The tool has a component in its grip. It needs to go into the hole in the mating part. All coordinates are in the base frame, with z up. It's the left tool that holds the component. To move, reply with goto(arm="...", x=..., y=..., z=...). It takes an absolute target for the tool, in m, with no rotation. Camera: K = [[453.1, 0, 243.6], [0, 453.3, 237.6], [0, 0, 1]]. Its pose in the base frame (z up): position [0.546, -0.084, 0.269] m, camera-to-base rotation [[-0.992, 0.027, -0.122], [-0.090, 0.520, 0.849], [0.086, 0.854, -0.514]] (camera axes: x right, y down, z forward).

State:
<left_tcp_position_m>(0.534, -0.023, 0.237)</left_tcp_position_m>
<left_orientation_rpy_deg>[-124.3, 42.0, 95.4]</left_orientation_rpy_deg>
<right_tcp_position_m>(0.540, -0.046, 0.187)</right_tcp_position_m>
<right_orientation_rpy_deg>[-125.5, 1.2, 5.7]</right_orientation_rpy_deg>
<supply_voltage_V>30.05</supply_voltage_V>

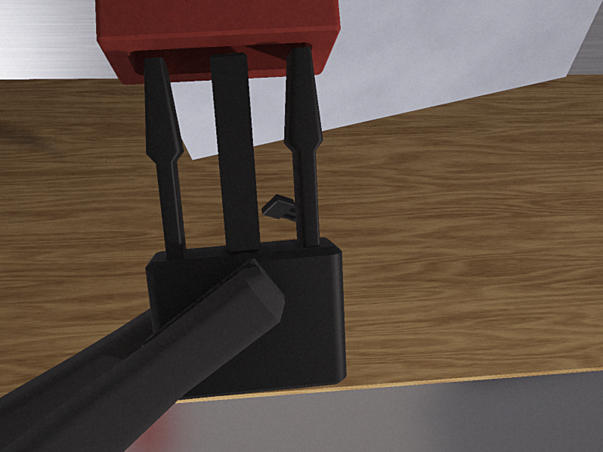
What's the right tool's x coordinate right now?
0.540

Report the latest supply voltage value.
30.05 V

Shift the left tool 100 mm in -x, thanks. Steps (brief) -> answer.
Now at (0.534, -0.023, 0.237)
Move by (-0.100, 0.000, 0.000)
x: 0.534 - 0.100 = 0.434
y: -0.023 + 0.000 = -0.023
z: 0.237 + 0.000 = 0.237
Answer: goto(arm="left", x=0.434, y=-0.023, z=0.237)

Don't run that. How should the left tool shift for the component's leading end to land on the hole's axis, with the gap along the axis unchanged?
goto(arm="left", x=0.535, y=-0.020, z=0.236)
